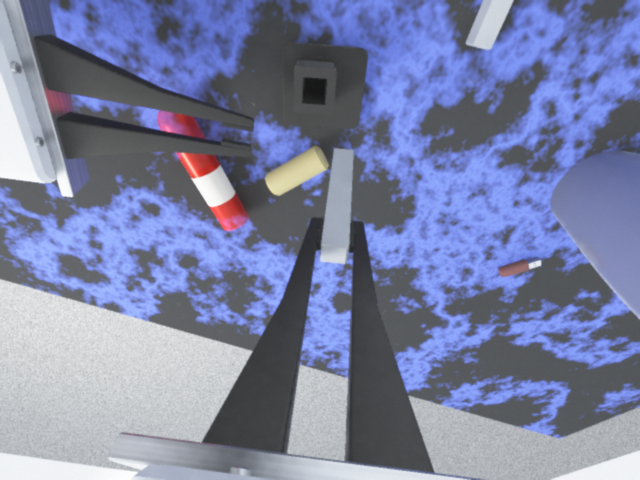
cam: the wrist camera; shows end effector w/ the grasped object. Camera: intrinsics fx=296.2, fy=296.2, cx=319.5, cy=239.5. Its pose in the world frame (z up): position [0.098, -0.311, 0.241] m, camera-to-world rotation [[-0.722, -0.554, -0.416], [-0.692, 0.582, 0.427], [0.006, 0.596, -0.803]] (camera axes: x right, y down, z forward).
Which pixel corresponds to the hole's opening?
(314, 91)

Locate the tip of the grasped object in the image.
(343, 157)

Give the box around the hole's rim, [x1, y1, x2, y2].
[302, 77, 327, 105]

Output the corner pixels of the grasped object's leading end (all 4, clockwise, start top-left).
(335, 149), (352, 150), (350, 164), (334, 163)

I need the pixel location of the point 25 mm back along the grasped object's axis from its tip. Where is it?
(341, 179)

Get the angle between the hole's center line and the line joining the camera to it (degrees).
10

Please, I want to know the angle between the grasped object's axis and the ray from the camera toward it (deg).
31

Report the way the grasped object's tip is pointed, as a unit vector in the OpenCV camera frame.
[0.10, -0.72, 0.68]

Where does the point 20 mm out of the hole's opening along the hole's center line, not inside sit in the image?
(314, 98)

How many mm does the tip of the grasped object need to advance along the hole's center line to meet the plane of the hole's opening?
Hard to tell when looking along the axis: about 0 to 19 mm. A look from the side would help.

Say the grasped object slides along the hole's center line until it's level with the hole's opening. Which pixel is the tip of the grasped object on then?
(342, 153)

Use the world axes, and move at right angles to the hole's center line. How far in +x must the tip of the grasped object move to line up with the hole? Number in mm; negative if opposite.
+40.1

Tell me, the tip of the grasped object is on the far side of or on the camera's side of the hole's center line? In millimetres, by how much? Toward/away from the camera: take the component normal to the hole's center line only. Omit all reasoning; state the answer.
40.6 mm to the far side

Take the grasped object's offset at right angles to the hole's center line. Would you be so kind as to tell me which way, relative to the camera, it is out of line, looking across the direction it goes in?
Away from the camera

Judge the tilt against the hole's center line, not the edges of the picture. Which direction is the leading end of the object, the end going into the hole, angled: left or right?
right

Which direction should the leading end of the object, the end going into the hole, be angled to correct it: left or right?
left

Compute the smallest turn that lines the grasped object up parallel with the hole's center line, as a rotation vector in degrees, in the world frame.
[11, 2, 0]

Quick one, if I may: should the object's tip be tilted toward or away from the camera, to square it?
Away

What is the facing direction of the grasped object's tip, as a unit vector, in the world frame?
[0.04, -0.20, -0.98]
